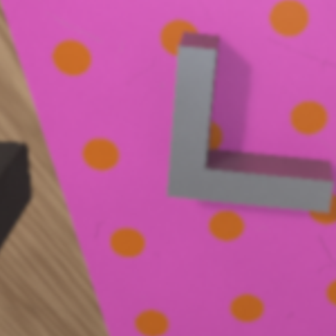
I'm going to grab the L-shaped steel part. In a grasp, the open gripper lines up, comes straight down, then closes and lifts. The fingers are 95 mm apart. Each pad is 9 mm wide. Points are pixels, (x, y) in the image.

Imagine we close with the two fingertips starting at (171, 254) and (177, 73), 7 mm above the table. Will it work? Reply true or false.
false
